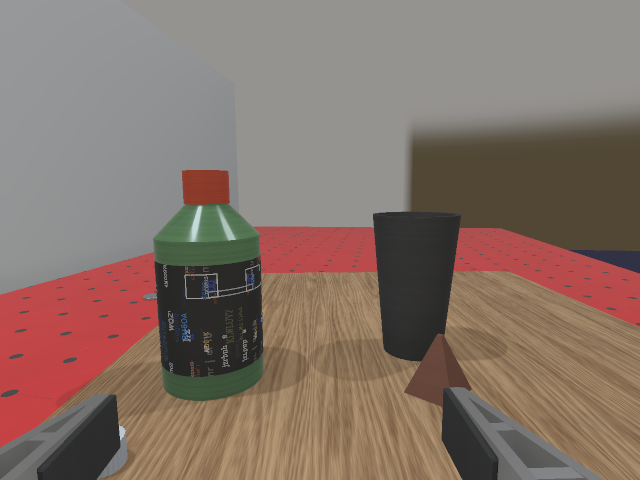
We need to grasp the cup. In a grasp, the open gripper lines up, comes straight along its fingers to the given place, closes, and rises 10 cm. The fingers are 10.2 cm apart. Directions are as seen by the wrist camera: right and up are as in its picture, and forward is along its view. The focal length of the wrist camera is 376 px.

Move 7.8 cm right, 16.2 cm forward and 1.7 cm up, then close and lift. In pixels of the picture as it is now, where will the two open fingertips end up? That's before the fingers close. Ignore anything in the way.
(340, 293) and (475, 291)

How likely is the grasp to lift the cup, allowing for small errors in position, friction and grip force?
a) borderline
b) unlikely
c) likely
c

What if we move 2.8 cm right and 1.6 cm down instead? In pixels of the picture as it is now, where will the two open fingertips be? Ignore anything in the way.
(207, 471) and (528, 464)

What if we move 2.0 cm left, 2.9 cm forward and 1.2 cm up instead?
(107, 353) and (366, 349)

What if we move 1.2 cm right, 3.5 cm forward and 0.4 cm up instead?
(194, 370) and (443, 365)

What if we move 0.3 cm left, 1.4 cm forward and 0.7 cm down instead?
(131, 423) and (421, 417)

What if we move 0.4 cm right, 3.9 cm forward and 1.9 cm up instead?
(177, 330) and (421, 326)

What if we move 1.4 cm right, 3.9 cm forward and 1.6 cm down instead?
(203, 413) and (445, 408)
